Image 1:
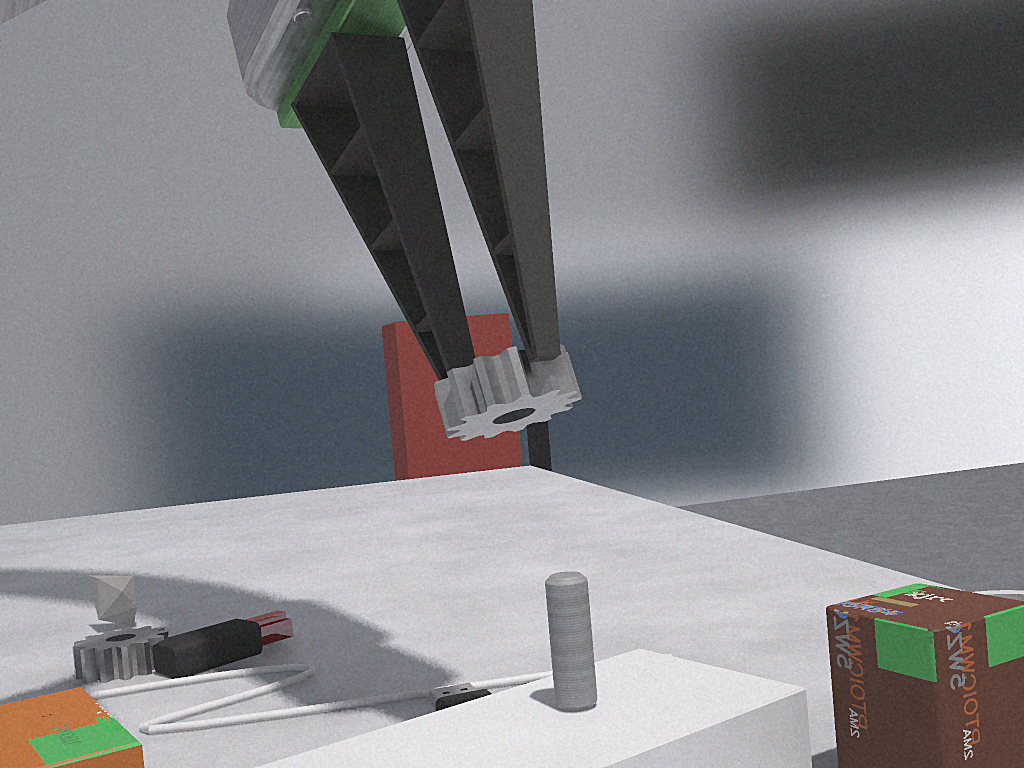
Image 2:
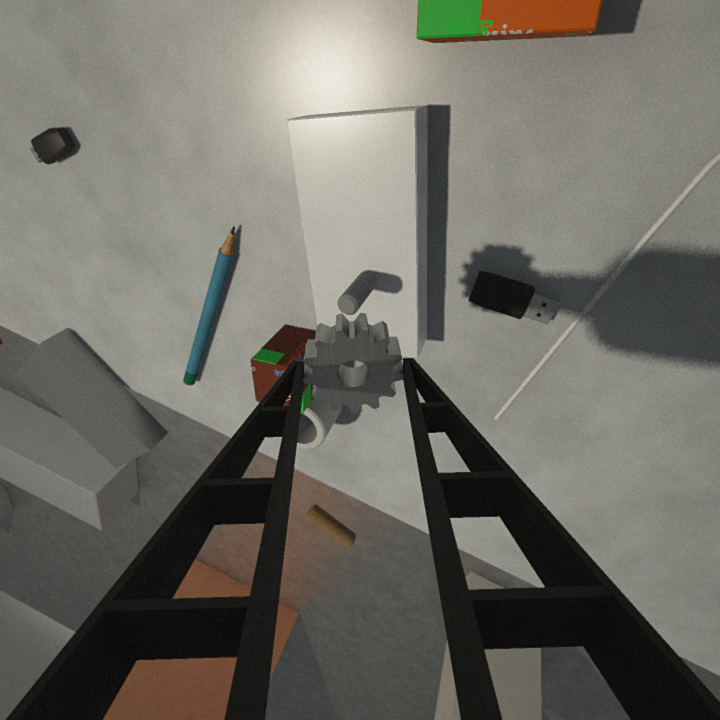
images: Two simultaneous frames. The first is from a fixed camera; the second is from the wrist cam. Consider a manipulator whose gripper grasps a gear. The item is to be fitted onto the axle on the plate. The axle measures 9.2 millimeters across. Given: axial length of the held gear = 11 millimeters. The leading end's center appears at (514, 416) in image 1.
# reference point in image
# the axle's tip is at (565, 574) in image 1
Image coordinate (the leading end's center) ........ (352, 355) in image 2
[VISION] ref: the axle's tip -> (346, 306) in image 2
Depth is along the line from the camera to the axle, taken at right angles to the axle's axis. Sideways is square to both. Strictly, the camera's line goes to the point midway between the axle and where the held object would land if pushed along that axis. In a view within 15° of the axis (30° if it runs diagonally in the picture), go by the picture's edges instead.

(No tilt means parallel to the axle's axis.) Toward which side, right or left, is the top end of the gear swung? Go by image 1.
left
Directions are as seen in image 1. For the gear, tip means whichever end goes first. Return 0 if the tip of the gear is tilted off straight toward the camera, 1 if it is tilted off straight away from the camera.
0
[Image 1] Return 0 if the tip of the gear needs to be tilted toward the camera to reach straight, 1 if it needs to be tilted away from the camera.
1
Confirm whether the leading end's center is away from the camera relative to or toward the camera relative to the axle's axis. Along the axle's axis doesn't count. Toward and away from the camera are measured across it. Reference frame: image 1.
Away
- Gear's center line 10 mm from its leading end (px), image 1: (501, 375)
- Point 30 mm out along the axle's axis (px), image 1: (553, 436)
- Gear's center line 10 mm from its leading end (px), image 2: (353, 372)
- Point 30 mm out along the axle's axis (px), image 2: (317, 342)
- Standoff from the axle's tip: 34.3 mm
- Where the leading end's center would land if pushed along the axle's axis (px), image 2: (381, 310)
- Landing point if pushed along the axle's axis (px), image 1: (527, 567)
